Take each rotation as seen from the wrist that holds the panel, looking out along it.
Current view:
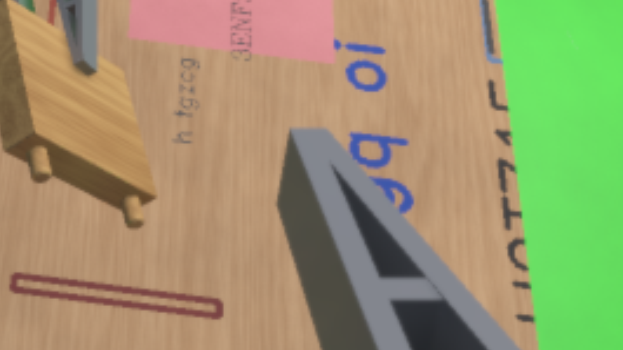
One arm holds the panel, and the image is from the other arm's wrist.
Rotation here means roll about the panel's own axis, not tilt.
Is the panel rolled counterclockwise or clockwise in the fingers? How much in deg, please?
clockwise, 7 deg
